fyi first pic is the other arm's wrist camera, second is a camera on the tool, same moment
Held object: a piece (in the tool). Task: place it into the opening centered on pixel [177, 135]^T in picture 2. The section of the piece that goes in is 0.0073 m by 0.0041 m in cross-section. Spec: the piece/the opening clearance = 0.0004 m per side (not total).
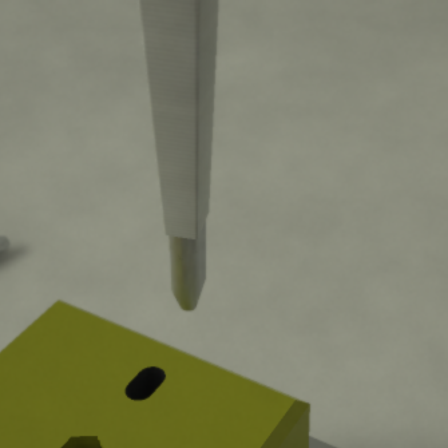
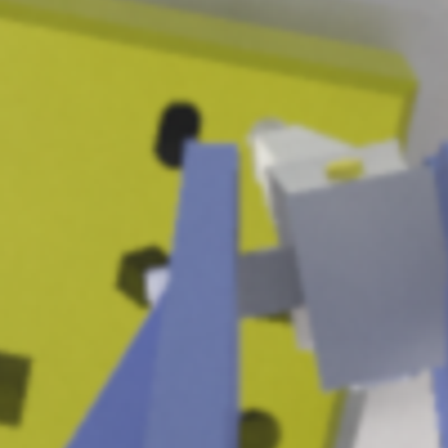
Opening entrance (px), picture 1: (145, 383)
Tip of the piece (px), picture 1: (189, 302)
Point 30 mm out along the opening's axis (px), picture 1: (104, 222)
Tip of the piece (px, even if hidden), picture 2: (268, 150)
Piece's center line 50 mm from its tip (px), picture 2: (344, 240)
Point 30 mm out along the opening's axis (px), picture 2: (180, 212)
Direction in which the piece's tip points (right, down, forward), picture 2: [-0.11, 0.07, 0.99]
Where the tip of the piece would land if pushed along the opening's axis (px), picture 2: (260, 110)
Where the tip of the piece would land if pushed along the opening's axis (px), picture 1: (202, 383)

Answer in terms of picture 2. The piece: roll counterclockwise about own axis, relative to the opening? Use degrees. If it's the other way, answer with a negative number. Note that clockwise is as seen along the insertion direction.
22

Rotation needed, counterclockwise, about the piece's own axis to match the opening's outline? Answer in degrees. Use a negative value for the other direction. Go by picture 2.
-22

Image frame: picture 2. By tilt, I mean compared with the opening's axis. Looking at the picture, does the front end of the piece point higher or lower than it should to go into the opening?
lower

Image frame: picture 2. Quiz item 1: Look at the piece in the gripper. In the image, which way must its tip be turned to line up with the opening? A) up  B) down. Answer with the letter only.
A

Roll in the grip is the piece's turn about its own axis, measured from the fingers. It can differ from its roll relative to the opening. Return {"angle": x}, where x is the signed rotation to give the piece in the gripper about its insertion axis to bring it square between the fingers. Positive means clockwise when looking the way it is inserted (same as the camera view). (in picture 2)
{"angle": 10}

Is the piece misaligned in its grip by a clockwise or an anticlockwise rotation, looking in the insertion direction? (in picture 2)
Anticlockwise

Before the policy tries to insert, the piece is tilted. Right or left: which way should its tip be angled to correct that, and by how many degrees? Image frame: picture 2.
Right, 3 degrees

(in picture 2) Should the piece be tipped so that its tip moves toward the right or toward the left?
Its tip should move toward the right.

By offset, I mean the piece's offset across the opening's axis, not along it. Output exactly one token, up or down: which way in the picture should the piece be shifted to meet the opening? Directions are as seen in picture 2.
down

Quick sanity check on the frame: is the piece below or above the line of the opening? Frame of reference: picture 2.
Above

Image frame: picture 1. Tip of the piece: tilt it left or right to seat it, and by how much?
Right by 6°
